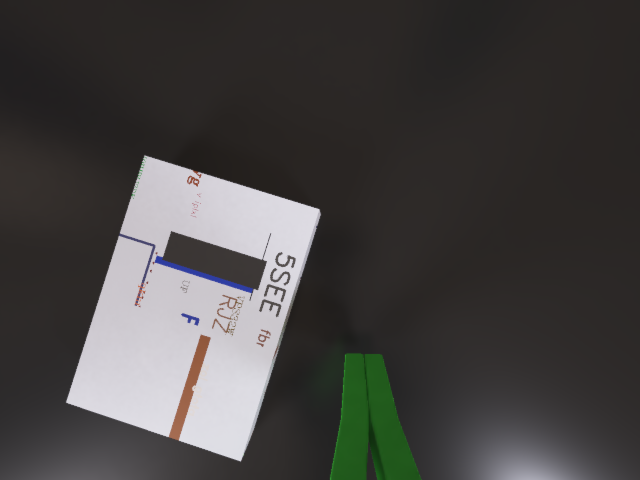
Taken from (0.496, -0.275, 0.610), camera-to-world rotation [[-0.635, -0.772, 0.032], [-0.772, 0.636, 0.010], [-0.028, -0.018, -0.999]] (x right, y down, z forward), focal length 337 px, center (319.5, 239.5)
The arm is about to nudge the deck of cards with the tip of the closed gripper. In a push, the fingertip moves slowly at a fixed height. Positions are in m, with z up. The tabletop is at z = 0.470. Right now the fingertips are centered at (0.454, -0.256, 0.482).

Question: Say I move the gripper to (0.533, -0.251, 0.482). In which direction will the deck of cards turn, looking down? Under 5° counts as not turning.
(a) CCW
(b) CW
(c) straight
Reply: a
